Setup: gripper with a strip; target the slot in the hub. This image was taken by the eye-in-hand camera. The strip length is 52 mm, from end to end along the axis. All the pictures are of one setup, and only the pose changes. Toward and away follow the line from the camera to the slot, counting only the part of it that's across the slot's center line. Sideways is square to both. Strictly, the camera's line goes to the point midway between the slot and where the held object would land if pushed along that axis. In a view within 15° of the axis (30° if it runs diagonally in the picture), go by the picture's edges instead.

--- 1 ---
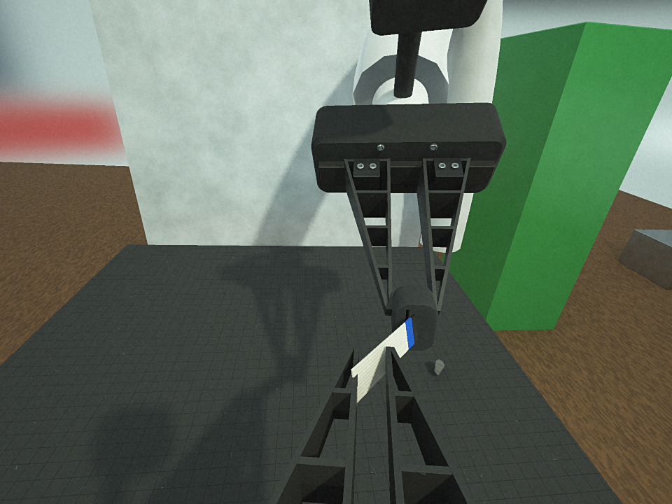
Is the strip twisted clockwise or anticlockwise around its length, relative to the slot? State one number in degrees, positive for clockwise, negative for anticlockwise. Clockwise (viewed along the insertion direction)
-13
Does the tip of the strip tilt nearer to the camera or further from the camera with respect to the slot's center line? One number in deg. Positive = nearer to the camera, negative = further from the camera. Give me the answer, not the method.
-17
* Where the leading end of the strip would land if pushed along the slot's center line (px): (414, 320)
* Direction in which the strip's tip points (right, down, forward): [0.60, -0.24, 0.77]
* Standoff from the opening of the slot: 5 mm

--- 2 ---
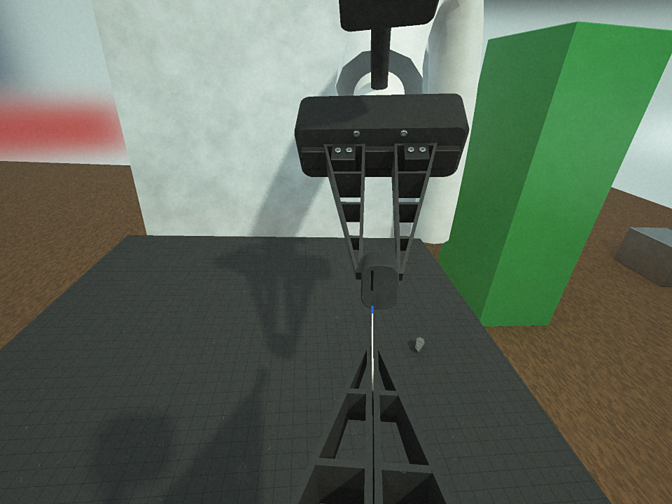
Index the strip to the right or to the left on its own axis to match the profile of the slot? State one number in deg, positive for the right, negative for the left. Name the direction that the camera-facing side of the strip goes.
0
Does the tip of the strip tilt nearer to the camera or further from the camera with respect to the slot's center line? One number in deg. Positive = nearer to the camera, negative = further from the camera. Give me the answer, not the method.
0
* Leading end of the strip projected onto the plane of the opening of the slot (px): (372, 281)
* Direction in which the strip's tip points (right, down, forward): [0.08, -0.47, 0.88]
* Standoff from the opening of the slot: 27 mm

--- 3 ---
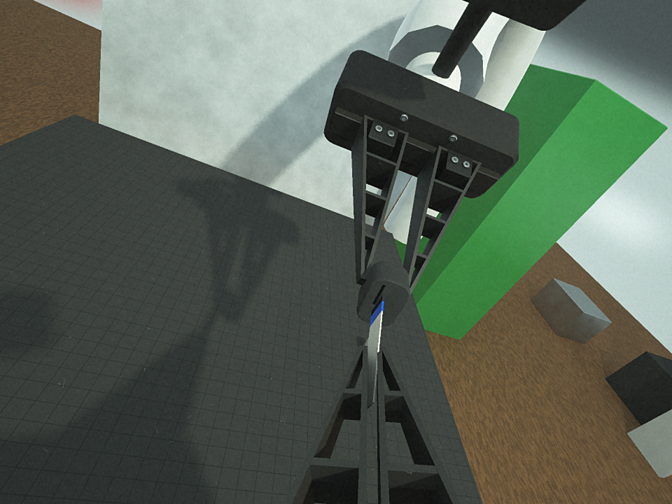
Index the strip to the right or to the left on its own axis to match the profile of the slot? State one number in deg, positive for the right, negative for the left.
-1
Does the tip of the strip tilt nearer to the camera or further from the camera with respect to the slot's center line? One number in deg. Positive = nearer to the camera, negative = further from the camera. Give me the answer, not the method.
+7
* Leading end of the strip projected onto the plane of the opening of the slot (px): (378, 295)
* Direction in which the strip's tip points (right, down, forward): [0.17, -0.63, 0.76]
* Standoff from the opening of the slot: 6 mm

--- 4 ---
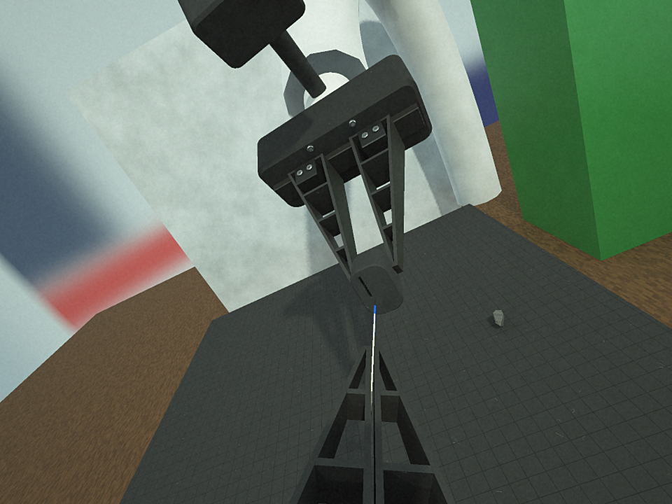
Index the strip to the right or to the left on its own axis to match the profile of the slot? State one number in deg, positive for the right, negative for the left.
-29
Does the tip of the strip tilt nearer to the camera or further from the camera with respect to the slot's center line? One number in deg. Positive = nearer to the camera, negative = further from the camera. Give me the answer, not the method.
0
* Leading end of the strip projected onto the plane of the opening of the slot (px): (375, 296)
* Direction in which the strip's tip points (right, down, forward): [0.12, -0.48, 0.87]
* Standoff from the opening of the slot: 12 mm

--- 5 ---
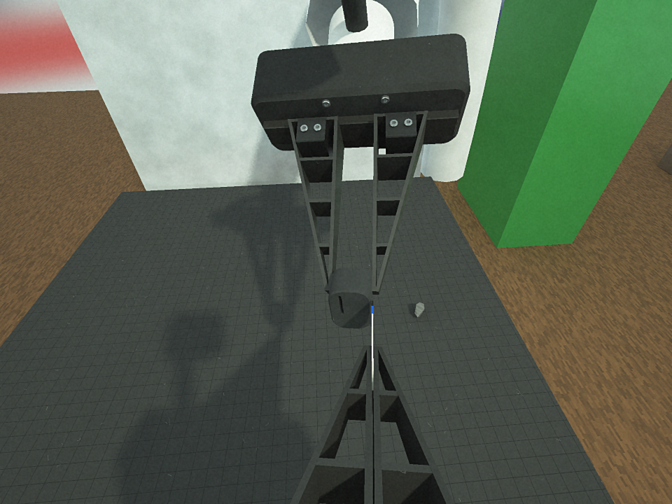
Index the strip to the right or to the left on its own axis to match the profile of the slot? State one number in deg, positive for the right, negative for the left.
-3
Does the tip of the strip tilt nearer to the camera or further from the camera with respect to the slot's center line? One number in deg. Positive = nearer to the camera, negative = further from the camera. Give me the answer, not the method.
-15
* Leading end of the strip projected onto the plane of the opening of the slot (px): (372, 308)
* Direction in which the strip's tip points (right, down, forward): [0.08, -0.47, 0.88]
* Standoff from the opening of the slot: 2 mm

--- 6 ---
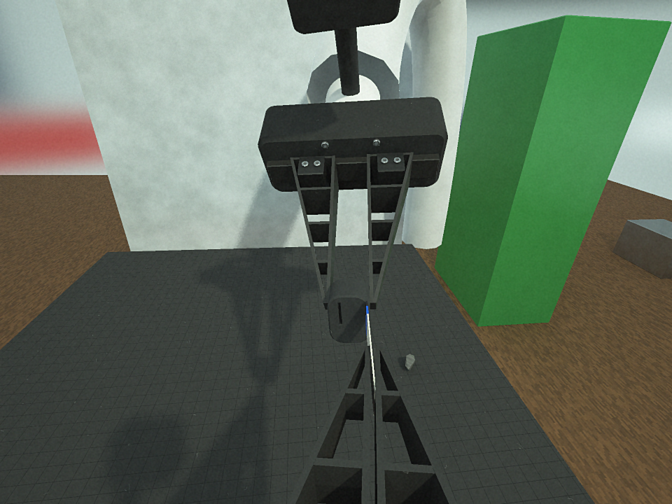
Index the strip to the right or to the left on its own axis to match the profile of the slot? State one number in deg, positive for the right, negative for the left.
-2
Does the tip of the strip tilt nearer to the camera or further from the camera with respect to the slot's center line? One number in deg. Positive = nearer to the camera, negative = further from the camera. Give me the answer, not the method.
0
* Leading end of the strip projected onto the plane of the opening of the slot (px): (366, 310)
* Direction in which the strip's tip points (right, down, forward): [0.01, -0.47, 0.88]
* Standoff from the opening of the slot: 1 mm

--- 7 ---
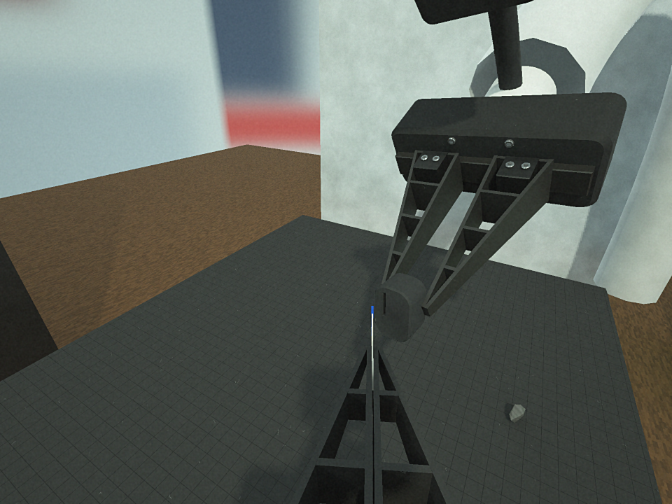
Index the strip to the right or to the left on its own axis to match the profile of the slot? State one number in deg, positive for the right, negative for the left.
-2
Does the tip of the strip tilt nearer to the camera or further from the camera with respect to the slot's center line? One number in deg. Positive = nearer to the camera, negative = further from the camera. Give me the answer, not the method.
-22
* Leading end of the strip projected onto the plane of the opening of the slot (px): (380, 304)
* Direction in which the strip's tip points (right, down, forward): [0.08, -0.47, 0.88]
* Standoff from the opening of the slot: 8 mm

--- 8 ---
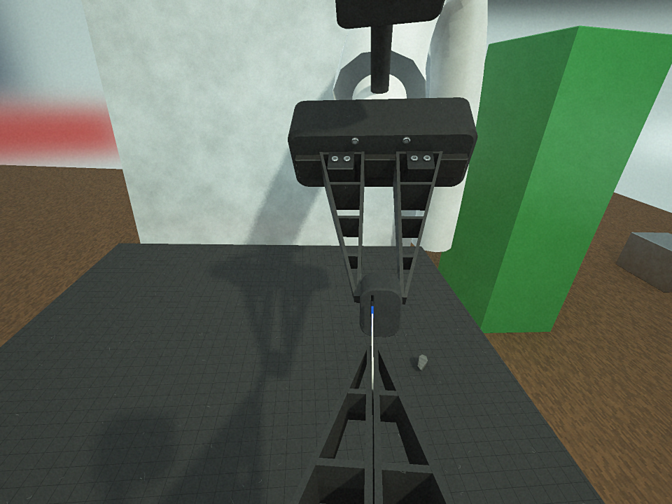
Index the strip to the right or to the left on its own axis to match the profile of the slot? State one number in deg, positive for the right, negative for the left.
0
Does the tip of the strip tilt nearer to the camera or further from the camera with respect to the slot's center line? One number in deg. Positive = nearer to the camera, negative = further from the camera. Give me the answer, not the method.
0
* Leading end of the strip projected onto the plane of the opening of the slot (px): (372, 306)
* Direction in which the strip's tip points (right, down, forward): [0.08, -0.46, 0.88]
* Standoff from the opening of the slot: 4 mm
